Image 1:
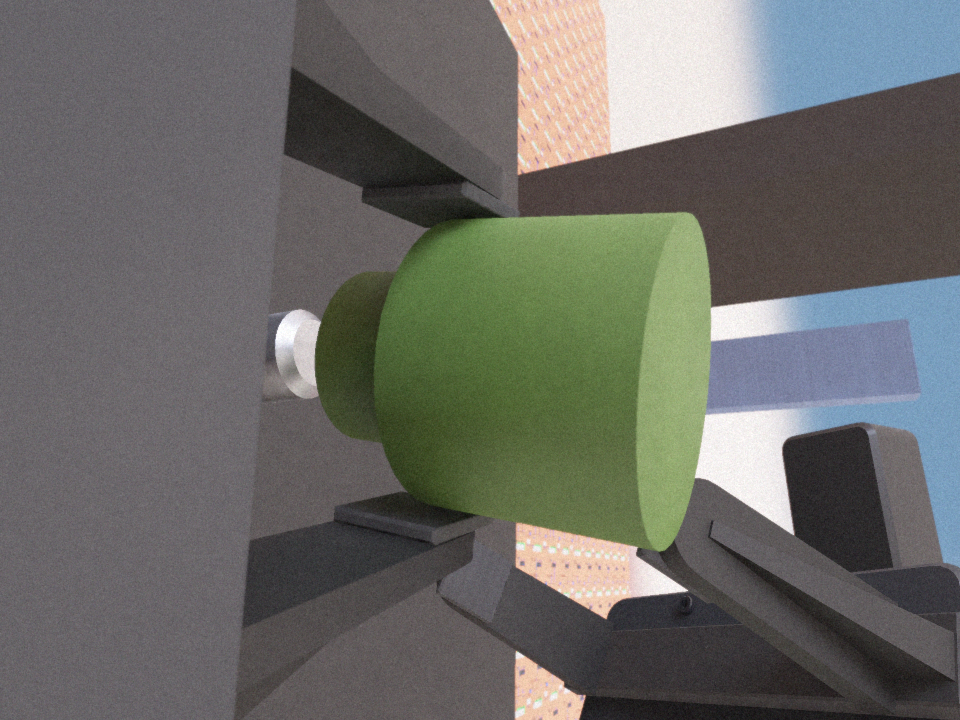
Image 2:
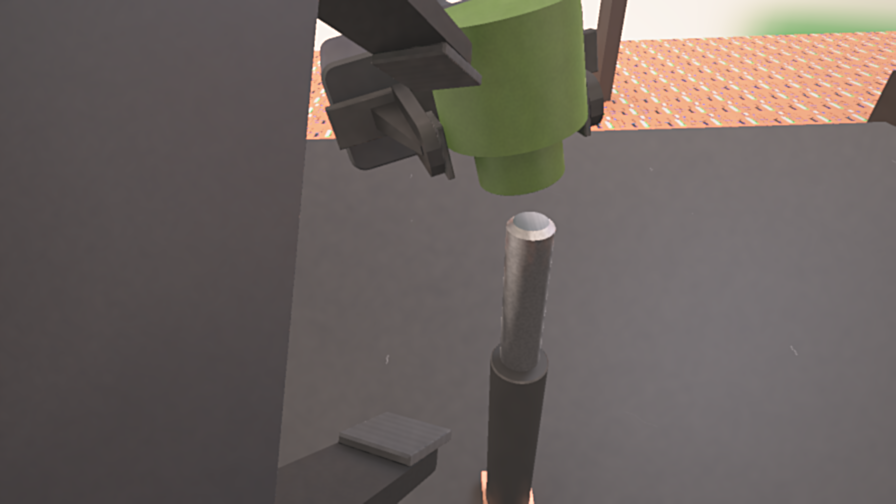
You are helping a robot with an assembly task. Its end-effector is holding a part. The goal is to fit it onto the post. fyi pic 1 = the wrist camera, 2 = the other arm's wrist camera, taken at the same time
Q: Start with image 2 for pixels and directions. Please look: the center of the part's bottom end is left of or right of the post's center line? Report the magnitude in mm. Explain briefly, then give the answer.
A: Leading end at (521, 174), post at (531, 221)
Gap along the axis ≈ 14.4 mm
Pushed straight on, it lands at (518, 214)
Its miss has a component of 13.0 px left
Scale that way ≈ 3.15 px/mm
Offset = 13.0 / 3.15 = 4.1 mm
So: left, 4.1 mm
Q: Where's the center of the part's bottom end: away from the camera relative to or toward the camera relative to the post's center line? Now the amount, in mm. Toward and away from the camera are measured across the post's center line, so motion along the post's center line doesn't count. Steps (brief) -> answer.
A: Image 2: leading end at (521, 174), post at (531, 221)
Image 1: leading end at (370, 355), post at (315, 352)
Let g be the gap along the axis, d the offset away from image 2's camera, and s the offset to the right in image 2
s ≈ -4.1 mm
In image 2 it looks 14.1 mm out along the axis: 0.85 g + 0.53 d + 0.01 s = 14.1
In image 1 it looks 8.3 mm out along the axis: 0.8 g - 0.51 d + 0.32 s = 8.3
Solving: g = 14.4 mm, d = 3.7 mm
So: away, 3.7 mm
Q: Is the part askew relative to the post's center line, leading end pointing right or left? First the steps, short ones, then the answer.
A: Leading end at (521, 174)
30 mm back along its center line: (506, 76)
If it were straight, that would be at (527, 74)
The difference has a component of 21.3 px left
At about 3.72 px/mm, that's 21.3 / 3.72 = 5.7 mm
Its back end leans asin(5.7 / 30) = 11° that way, so its leading end points right
So: right
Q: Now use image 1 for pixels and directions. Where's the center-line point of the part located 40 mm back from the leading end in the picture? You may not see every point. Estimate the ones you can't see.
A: (620, 377)
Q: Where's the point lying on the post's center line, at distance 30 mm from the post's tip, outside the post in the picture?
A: (473, 331)
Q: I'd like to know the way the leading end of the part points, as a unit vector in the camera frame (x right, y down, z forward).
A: [-0.88, -0.07, 0.47]
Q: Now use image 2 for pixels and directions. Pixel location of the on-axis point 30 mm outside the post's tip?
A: (538, 130)
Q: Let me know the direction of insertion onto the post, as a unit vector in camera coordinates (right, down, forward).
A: [0.03, 0.81, 0.59]
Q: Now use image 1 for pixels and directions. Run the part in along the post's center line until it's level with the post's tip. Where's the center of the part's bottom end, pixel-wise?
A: (297, 365)
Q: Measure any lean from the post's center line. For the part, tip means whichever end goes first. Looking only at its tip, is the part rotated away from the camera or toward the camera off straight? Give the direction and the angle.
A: Away from the camera, 5°
